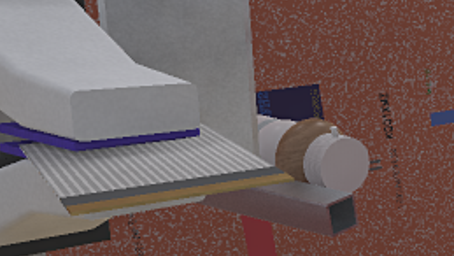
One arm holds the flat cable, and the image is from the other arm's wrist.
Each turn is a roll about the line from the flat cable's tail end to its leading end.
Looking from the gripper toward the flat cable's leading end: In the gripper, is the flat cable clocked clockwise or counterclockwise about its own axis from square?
clockwise
